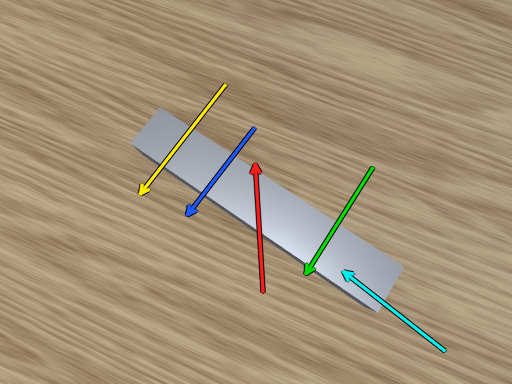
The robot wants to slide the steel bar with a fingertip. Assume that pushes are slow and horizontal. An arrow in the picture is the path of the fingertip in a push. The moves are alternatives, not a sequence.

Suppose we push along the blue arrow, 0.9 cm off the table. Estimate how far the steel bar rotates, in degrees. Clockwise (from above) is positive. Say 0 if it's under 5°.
-33

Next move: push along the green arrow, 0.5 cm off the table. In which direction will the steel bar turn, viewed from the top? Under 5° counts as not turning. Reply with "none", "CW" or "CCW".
CW
